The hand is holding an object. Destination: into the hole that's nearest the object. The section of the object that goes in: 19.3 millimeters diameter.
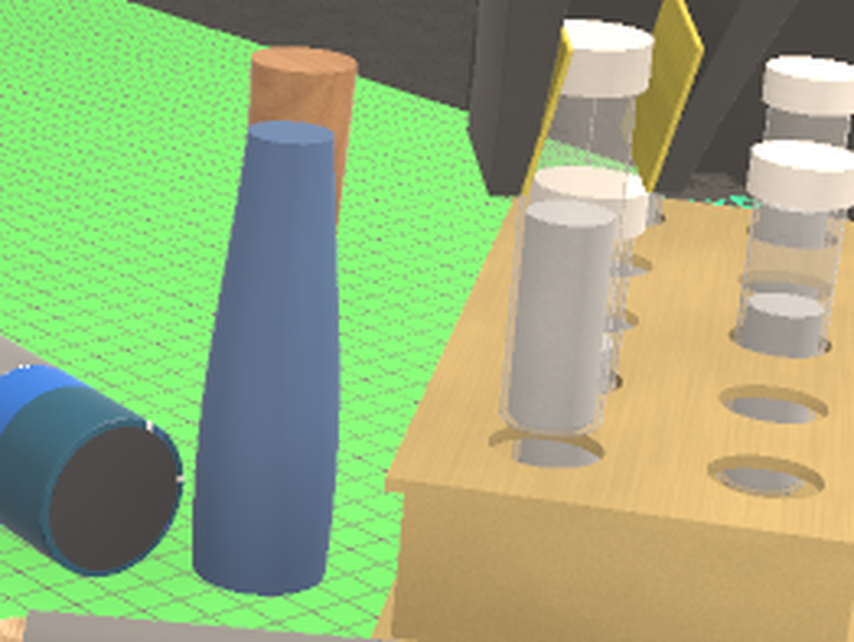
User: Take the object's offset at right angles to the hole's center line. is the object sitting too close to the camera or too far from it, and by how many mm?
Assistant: too close to the camera, 3.8 mm
